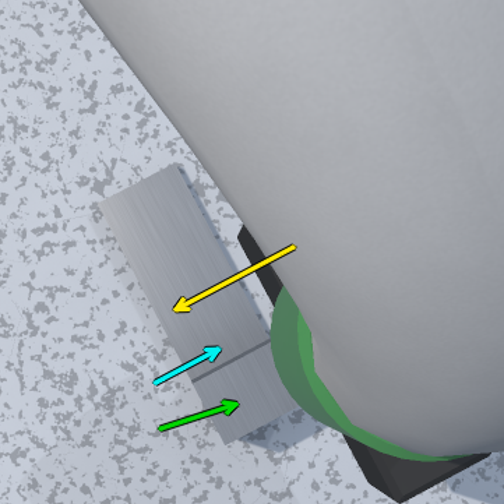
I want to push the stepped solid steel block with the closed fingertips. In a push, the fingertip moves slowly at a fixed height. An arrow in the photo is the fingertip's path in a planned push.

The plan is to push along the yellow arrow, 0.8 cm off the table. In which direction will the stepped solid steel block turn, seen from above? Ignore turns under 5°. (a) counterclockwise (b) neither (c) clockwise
a
